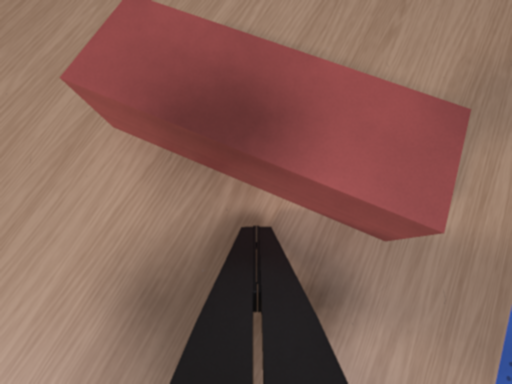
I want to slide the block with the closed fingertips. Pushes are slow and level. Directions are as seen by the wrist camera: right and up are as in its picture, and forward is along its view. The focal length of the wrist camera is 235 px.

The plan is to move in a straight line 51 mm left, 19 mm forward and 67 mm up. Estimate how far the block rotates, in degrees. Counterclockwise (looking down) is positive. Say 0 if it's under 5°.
-12
